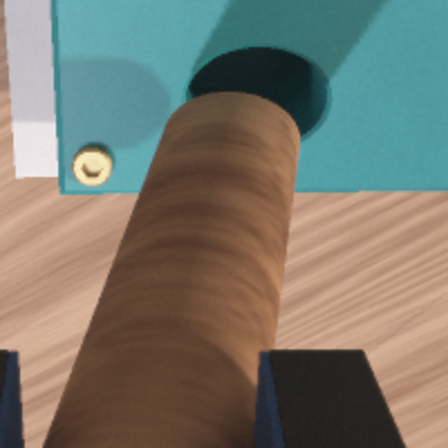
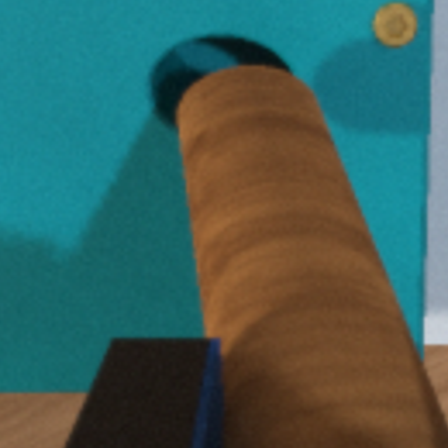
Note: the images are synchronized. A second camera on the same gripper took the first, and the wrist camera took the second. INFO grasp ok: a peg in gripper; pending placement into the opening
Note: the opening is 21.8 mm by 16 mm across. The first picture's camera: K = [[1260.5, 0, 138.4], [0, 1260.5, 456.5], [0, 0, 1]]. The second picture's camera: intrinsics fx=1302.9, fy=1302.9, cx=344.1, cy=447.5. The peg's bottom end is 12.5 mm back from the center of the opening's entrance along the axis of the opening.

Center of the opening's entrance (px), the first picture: (256, 100)
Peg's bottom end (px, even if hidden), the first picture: (231, 137)
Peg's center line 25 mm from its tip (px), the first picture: (214, 205)
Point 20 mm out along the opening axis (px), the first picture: (267, 147)
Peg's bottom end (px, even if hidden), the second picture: (248, 112)
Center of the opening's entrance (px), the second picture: (223, 91)
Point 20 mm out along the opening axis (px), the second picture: (212, 140)
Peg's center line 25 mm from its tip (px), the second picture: (266, 180)
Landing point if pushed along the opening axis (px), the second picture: (253, 83)
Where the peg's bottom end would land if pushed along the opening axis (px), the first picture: (226, 108)
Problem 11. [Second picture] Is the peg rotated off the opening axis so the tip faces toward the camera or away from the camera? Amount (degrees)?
2.5 degrees away
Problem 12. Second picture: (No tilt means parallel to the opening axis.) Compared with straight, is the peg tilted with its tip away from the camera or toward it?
It's tilted with its tip away from the camera.
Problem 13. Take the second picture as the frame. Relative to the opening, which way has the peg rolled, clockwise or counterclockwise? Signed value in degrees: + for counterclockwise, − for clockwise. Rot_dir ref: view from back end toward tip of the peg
-0.5
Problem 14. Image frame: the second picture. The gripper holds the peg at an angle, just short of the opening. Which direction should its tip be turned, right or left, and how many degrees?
Right, 8.3 degrees
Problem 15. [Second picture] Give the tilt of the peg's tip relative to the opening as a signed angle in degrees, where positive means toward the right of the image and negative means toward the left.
-8.3°
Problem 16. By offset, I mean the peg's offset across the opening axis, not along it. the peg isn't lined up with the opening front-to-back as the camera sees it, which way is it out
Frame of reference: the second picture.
forward, toward the camera
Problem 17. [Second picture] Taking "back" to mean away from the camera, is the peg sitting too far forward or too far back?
too far forward
